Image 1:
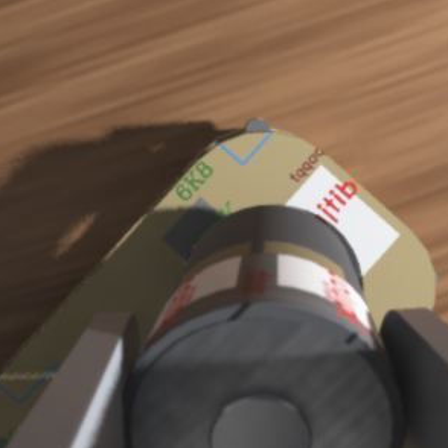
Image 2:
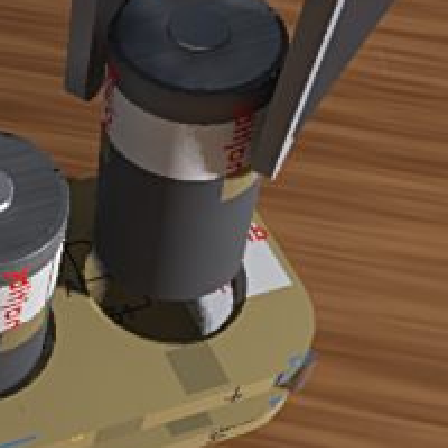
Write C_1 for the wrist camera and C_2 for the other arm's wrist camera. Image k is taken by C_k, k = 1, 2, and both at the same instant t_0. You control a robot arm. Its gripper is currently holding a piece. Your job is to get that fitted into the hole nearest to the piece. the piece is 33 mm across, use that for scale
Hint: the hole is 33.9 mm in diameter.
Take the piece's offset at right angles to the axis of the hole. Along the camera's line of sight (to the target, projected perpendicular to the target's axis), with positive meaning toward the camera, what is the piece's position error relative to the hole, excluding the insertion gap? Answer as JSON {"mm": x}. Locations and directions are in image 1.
{"mm": 3.7}
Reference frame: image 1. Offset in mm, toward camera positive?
3.7 mm
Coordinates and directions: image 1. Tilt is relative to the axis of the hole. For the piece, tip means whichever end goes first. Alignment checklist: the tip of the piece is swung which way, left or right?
right
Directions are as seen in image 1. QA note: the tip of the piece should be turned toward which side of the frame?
Left
